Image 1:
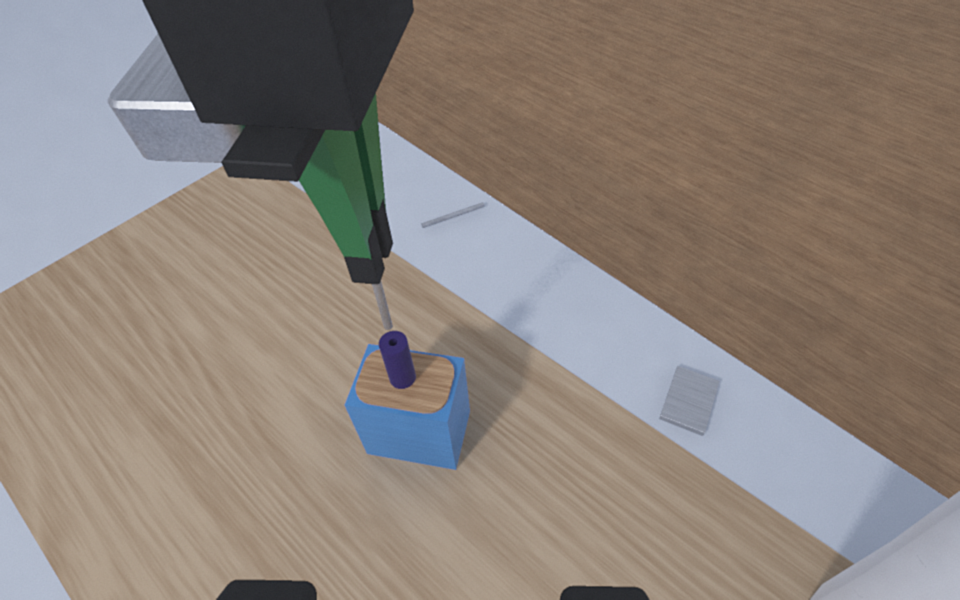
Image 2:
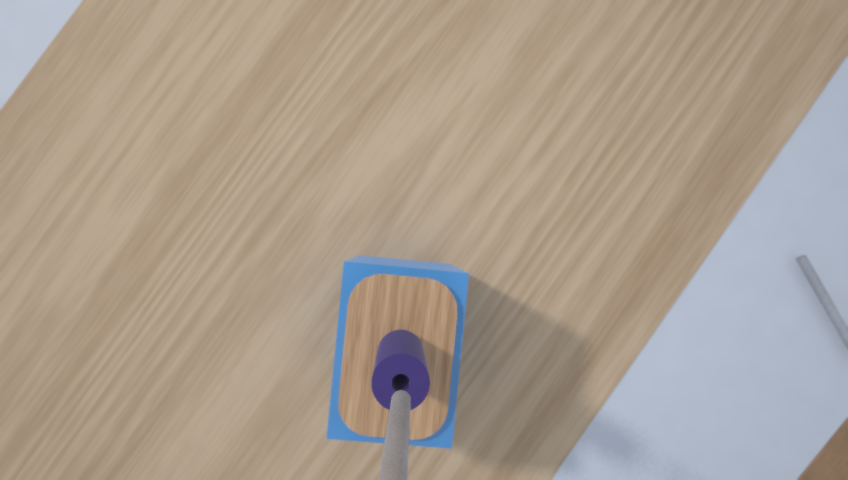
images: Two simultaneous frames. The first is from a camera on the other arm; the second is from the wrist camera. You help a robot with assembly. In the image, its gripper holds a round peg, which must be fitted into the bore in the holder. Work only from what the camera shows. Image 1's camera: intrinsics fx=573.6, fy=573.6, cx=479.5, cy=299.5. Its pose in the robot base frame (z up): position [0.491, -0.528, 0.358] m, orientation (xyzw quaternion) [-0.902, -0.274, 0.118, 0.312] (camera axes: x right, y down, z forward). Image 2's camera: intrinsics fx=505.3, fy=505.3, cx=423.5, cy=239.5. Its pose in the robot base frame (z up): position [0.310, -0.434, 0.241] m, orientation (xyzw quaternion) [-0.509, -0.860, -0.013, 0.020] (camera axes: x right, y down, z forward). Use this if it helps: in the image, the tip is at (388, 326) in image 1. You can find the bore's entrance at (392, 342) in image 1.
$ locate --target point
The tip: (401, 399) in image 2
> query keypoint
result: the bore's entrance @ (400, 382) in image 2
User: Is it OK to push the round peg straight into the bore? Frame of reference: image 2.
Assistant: Not yet. Swing the round peg's rear end 2.1 degrees right, pivoting on its tip. Then slide it straight in.
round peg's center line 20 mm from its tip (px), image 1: (382, 303)
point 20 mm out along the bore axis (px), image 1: (386, 320)
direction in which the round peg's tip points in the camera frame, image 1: [0.02, 0.60, 0.80]
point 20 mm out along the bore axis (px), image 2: (400, 407)
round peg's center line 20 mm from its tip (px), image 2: (397, 433)
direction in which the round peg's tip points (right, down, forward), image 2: [-0.01, -0.02, 1.00]
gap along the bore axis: 15 mm
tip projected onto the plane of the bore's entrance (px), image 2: (400, 382)
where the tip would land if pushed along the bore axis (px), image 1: (392, 342)
